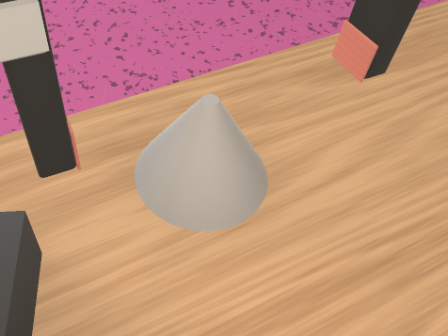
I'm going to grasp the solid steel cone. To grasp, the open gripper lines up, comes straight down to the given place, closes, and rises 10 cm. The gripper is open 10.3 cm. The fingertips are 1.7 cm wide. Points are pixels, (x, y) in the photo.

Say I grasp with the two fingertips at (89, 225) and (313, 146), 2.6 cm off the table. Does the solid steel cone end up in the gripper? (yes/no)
no
